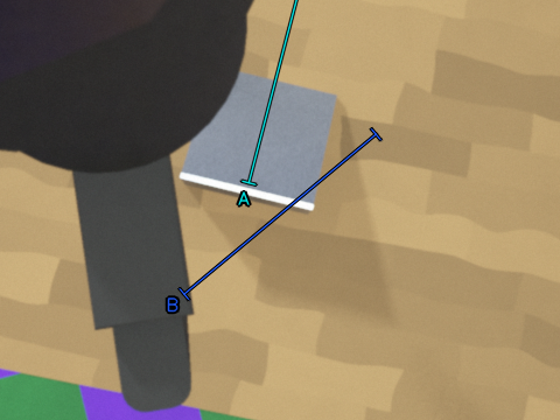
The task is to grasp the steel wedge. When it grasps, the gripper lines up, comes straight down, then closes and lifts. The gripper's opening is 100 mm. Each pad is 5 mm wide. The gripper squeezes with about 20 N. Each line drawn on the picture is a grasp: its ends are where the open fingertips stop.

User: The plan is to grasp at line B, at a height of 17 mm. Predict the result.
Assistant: It slips out as the fingers close.
